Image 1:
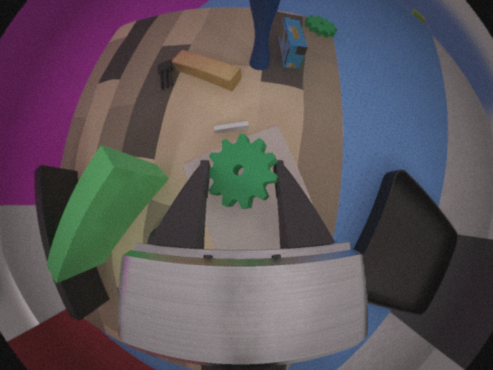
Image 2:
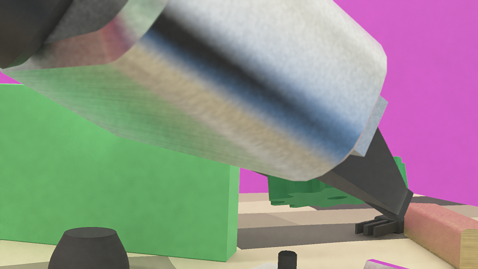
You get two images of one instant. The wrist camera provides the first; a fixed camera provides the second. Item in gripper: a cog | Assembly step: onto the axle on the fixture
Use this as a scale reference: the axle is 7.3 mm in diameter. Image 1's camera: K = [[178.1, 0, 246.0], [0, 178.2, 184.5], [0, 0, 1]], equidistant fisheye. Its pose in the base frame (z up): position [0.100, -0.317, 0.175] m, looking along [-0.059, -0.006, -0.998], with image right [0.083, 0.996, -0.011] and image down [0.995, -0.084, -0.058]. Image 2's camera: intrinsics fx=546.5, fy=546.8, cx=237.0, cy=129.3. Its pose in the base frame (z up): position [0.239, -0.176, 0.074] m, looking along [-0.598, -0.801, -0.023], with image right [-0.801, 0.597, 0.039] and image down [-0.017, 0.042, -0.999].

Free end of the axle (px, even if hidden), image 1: (231, 192)
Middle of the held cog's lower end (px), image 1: (243, 172)
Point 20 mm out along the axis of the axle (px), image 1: (228, 192)
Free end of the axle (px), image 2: (287, 252)
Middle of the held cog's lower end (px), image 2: (337, 197)
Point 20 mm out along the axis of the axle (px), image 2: (289, 200)
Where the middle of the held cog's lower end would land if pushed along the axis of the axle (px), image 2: (335, 255)
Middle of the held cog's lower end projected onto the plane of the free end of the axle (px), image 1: (244, 176)
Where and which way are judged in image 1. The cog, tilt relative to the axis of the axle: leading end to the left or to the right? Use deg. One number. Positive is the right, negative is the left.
+17
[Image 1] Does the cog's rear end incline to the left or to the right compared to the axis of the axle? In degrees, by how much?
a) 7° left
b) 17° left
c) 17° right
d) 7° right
b
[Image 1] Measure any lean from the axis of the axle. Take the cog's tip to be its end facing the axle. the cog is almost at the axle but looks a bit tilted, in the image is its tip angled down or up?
its tip is angled down.
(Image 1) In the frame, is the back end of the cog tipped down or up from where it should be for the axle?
up
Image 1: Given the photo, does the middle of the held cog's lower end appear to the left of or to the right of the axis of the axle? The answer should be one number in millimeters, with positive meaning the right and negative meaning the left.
+11.2
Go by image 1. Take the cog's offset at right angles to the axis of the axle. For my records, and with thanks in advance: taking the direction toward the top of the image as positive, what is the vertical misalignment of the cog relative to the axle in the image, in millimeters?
+14.1 mm
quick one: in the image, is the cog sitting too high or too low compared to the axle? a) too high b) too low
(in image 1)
a
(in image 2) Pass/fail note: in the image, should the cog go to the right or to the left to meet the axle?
To the left
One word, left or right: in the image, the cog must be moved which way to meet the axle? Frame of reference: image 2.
left
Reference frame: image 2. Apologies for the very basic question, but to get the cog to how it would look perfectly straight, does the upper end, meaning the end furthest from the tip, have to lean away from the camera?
No
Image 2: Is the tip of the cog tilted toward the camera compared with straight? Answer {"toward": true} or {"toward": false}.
{"toward": true}
